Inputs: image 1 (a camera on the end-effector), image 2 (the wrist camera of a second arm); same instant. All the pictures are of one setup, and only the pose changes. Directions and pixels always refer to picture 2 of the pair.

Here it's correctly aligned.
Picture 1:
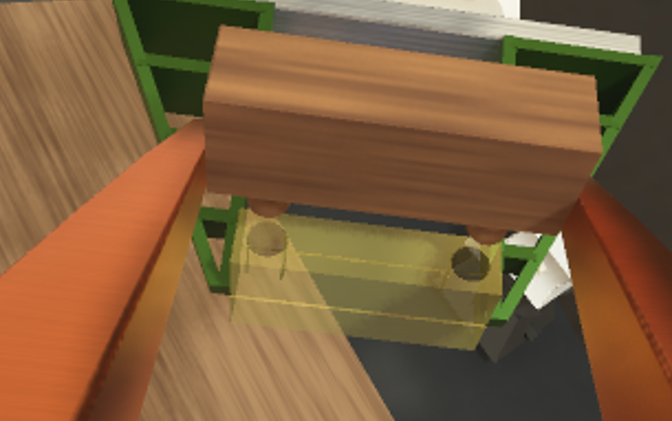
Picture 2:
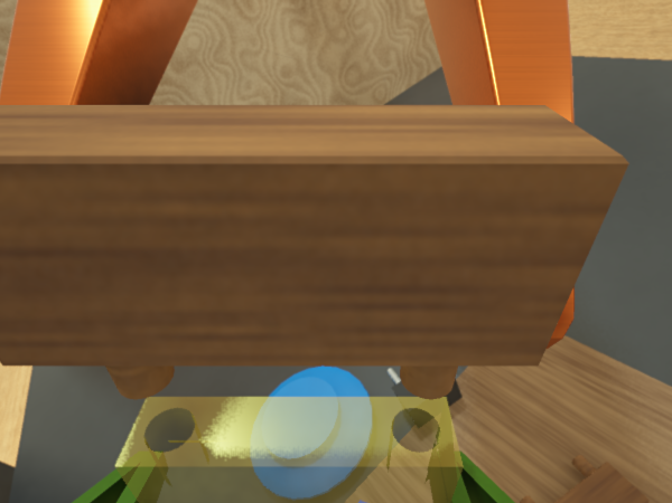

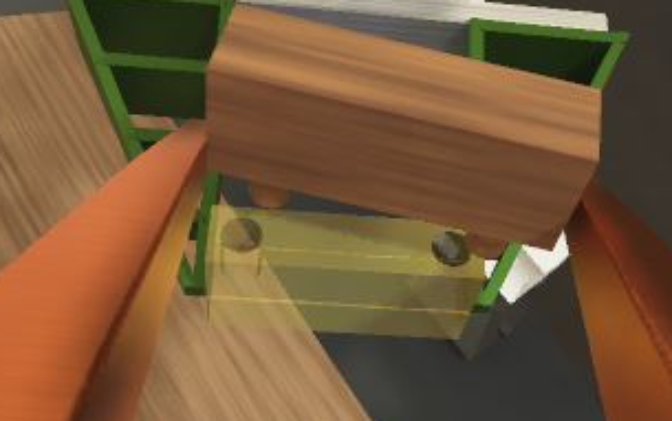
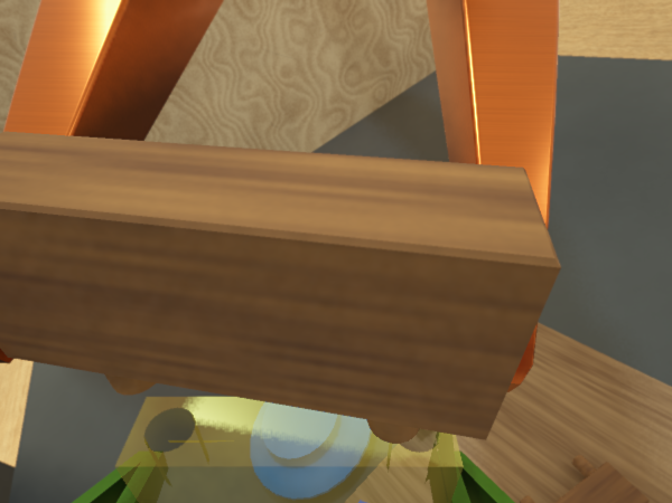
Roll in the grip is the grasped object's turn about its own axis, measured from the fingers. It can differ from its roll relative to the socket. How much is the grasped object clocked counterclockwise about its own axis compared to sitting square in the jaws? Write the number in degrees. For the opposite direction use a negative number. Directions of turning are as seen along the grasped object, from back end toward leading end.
-7
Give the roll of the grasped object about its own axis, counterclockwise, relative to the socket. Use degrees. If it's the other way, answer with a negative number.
-11
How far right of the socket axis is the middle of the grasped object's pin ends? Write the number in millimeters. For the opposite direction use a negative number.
-4

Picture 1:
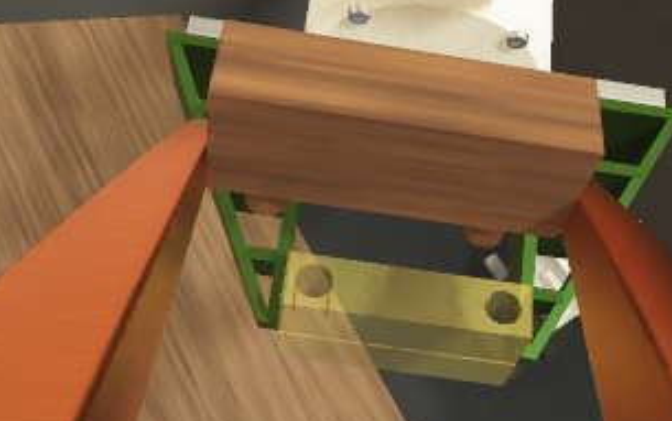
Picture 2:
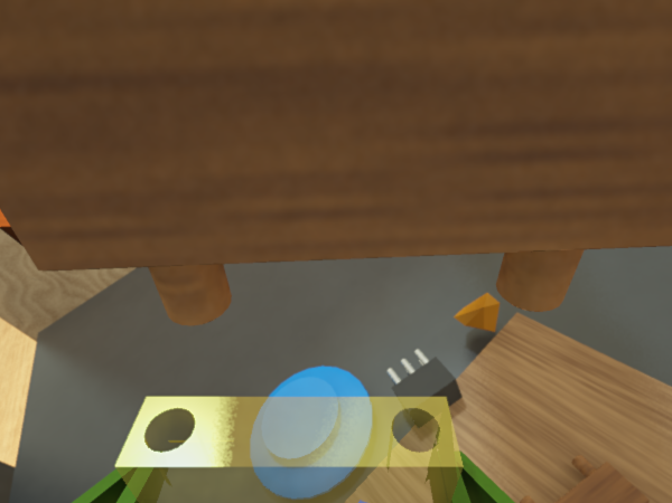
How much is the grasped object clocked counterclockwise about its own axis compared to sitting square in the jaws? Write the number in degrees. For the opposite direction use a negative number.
0
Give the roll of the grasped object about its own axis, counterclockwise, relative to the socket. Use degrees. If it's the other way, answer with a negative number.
1
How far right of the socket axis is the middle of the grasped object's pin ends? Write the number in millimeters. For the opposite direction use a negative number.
10
